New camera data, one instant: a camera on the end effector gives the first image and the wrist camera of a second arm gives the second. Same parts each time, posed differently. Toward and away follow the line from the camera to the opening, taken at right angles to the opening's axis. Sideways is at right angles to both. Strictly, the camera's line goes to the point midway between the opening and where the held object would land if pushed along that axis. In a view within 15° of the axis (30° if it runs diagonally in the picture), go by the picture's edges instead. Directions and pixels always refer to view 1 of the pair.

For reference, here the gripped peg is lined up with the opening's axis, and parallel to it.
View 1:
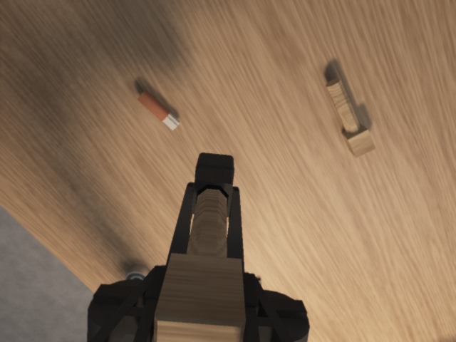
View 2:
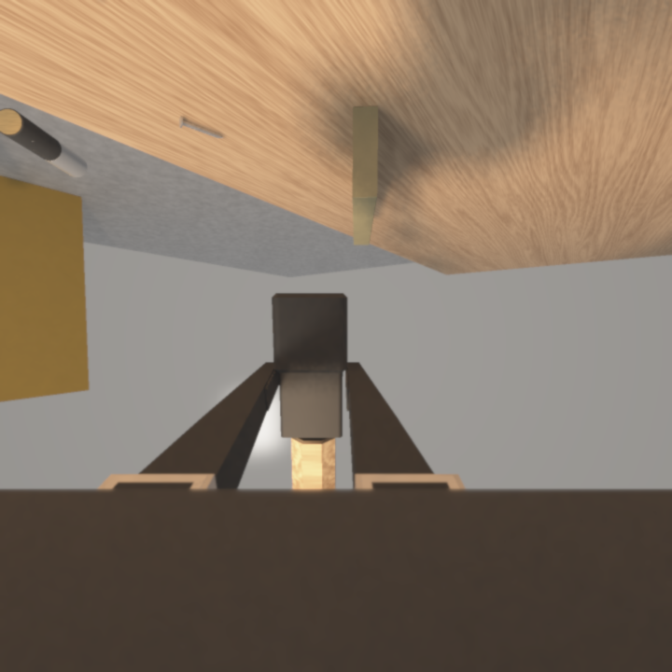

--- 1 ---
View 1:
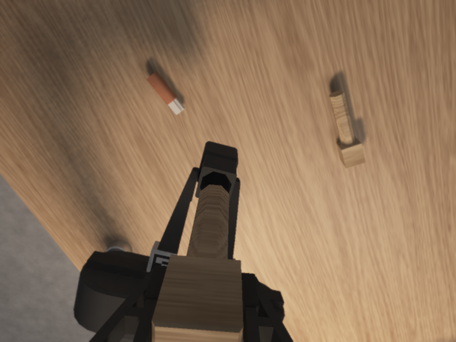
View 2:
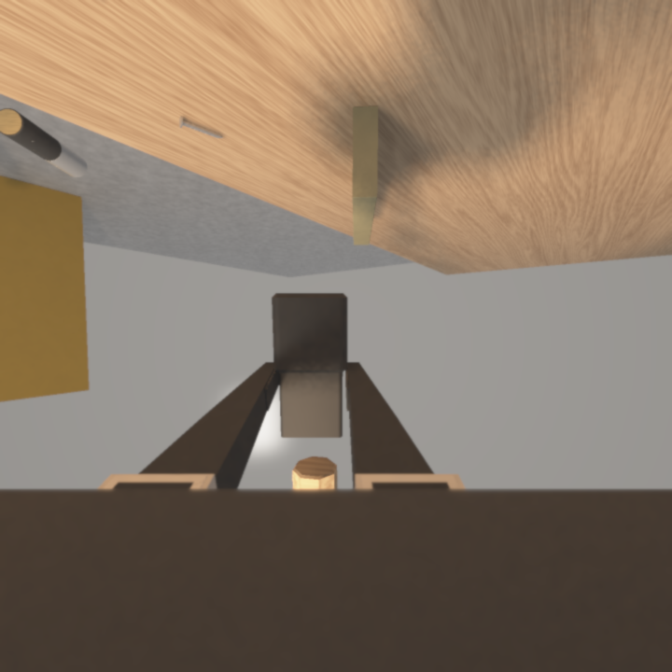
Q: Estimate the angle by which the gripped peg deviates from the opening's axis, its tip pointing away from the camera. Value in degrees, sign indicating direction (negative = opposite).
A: -1
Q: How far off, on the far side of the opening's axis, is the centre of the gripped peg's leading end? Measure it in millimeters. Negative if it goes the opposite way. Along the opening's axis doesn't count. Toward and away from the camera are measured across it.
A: -0.9
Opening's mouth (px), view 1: [215, 186]
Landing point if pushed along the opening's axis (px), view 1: [215, 184]

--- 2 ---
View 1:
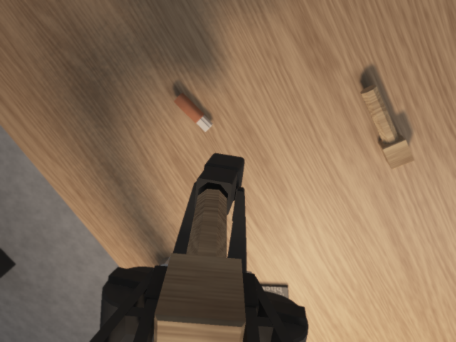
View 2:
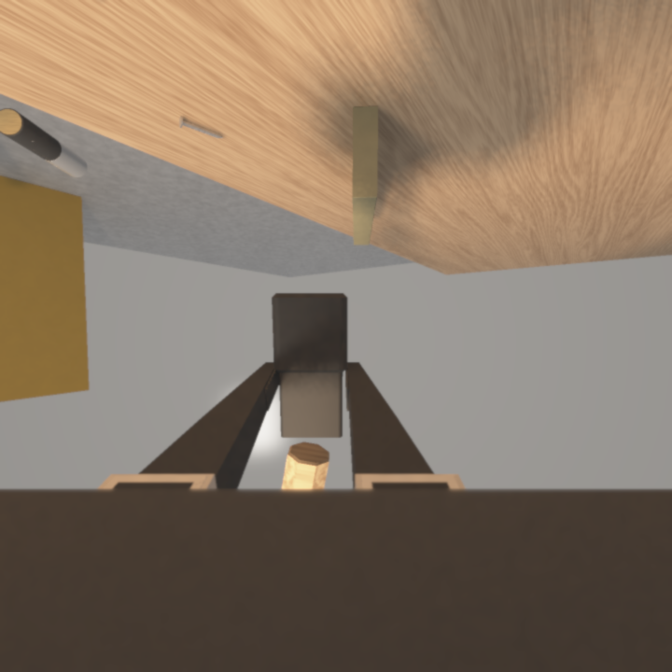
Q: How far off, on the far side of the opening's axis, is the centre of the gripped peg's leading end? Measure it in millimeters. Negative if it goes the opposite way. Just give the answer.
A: -3.4
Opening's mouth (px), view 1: [212, 197]
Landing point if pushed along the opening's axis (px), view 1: [216, 193]

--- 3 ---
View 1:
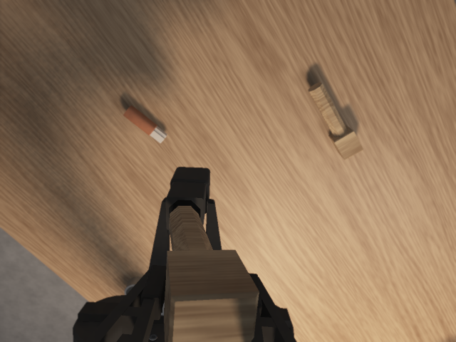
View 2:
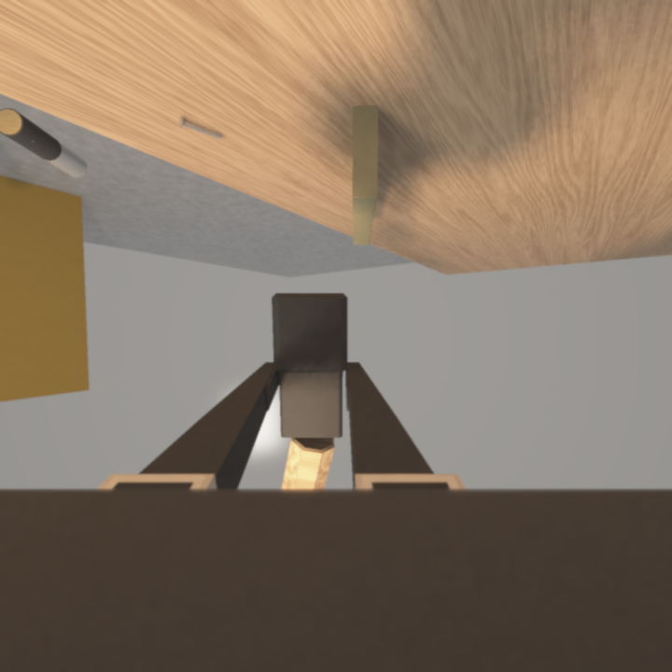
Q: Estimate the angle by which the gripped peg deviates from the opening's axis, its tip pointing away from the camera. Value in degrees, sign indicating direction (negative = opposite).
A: 11
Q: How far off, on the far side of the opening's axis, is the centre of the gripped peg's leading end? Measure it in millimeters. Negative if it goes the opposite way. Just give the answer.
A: 0.6
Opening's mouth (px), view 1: [184, 214]
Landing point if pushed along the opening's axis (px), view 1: [184, 215]

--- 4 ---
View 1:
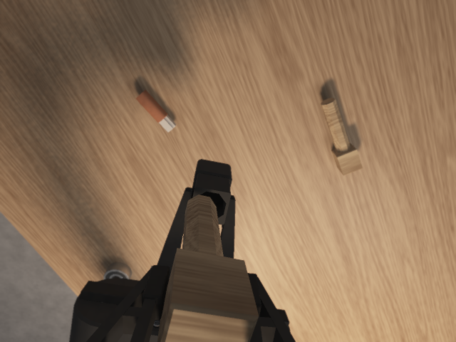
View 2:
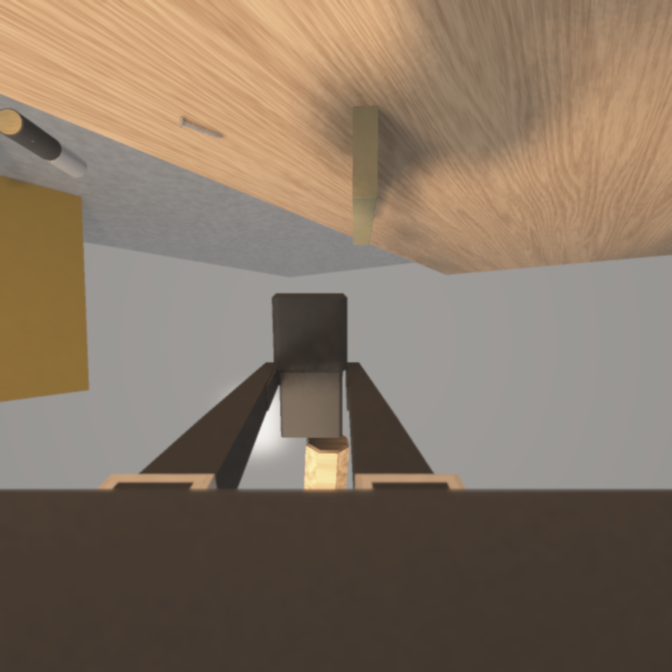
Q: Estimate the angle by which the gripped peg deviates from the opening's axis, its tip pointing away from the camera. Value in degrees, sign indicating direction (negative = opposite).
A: 3
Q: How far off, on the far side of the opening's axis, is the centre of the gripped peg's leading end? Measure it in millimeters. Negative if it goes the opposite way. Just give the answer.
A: -1.5
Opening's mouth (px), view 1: [209, 206]
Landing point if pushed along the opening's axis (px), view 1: [201, 203]
